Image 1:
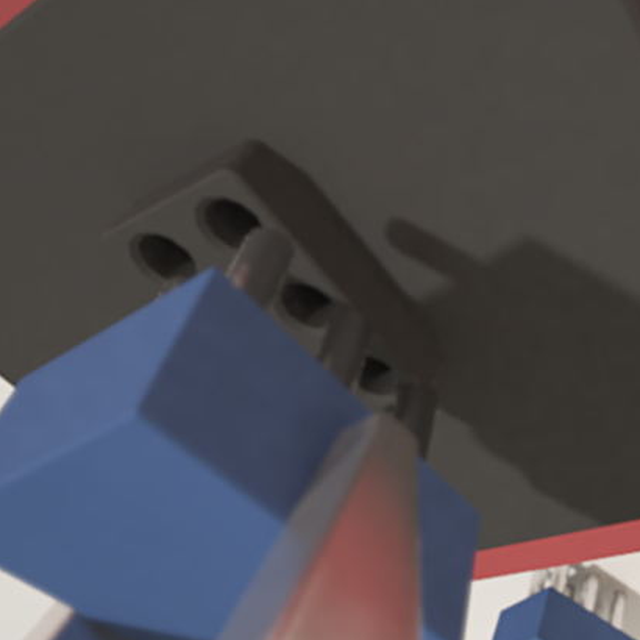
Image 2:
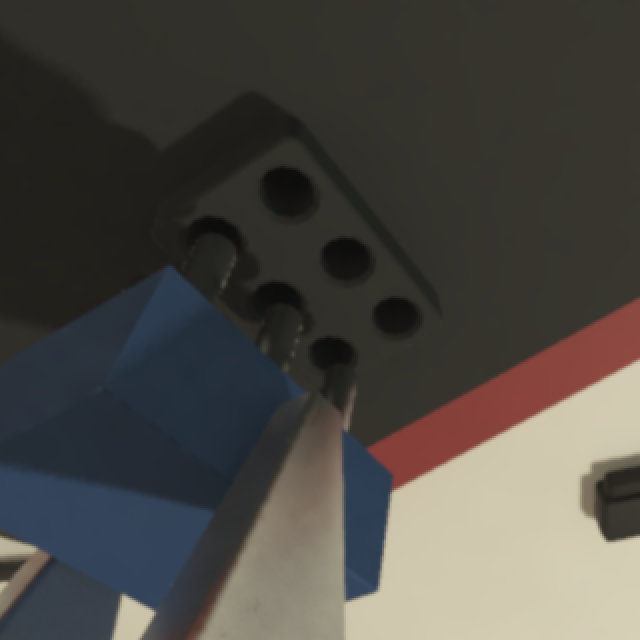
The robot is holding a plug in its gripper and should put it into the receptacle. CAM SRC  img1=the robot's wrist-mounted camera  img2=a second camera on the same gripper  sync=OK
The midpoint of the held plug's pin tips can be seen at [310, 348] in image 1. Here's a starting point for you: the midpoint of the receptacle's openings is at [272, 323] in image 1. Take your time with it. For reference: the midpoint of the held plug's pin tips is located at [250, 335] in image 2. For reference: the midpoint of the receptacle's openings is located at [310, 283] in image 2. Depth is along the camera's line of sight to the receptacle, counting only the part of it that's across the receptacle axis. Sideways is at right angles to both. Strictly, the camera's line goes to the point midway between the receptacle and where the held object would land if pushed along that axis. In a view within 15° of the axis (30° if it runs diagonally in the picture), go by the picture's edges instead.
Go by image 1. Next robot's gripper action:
Tilt the plug's back end 7 deg left and 8 deg away from the camera, pivoting on its leading end. Move the plug 5.0 mm left and 7.6 mm away from the camera. Then guide it straight in.
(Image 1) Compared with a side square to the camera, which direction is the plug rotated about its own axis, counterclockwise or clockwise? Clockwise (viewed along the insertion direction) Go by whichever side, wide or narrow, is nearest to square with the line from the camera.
Clockwise
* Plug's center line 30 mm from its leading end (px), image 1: [230, 562]
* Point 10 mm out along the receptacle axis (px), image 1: [234, 378]
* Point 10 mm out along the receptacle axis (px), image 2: [310, 325]
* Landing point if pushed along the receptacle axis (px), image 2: [252, 307]
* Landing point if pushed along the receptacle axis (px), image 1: [333, 312]
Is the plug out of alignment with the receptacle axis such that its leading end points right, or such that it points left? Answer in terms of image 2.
Right
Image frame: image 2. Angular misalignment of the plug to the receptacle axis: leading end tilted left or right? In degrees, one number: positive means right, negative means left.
10
